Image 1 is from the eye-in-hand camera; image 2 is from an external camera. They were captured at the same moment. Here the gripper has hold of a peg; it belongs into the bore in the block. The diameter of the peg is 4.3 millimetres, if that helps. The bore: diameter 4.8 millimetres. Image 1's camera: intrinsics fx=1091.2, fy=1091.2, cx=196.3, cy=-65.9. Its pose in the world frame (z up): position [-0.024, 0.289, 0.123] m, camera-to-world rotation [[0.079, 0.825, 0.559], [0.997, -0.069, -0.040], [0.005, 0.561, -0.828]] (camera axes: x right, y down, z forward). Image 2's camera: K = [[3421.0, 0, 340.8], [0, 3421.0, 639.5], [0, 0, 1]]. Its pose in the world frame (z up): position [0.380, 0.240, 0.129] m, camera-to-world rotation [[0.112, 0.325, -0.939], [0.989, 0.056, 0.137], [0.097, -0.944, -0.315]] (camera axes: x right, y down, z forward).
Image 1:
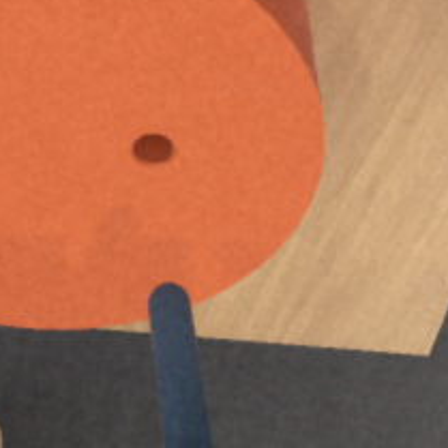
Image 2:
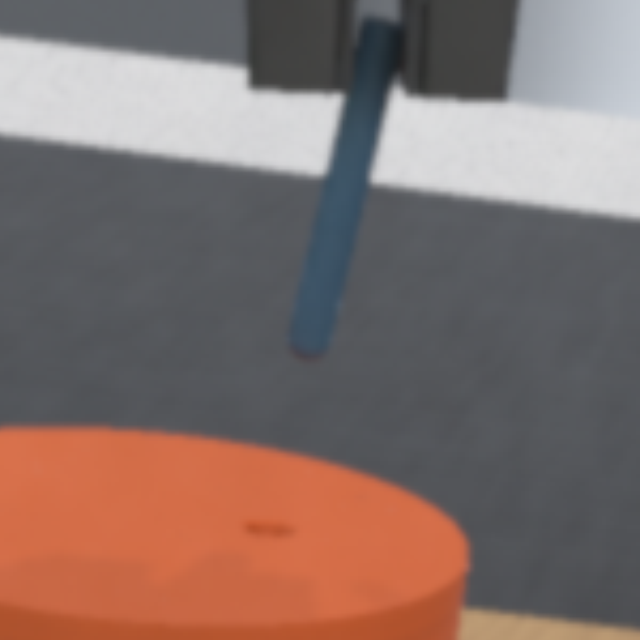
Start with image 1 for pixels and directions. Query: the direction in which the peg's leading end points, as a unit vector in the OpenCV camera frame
[-0.14, -0.57, 0.81]
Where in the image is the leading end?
(166, 287)
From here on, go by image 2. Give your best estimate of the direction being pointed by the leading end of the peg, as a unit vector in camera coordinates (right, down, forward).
[-0.23, 0.92, 0.32]
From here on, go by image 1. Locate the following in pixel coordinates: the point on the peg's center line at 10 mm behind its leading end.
(179, 376)
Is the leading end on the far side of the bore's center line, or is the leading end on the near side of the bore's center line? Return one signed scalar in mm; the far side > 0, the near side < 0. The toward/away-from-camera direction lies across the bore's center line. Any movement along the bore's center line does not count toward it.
1
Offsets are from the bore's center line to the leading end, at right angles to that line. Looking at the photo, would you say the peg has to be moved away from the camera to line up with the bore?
No
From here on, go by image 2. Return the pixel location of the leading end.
(304, 359)
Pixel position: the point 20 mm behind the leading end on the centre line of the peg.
(352, 156)
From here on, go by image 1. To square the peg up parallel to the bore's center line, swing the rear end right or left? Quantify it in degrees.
7.7° left
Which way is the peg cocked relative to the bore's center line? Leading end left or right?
left
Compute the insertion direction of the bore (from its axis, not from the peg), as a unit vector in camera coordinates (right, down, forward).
[0.00, -0.56, 0.83]
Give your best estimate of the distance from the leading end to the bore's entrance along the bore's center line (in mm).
17
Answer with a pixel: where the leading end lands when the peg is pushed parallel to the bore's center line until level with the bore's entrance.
(169, 160)
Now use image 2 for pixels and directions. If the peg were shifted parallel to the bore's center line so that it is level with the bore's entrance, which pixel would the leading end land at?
(287, 534)
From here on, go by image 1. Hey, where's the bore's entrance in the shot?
(153, 151)
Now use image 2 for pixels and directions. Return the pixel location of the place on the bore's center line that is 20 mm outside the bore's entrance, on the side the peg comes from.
(287, 327)
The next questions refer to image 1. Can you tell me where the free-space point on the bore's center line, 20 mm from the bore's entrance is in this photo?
(147, 299)
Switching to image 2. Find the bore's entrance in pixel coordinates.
(268, 528)
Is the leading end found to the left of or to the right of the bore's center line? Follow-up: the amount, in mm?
2 mm right
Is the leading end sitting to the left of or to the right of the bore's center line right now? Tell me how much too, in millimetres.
2 mm right
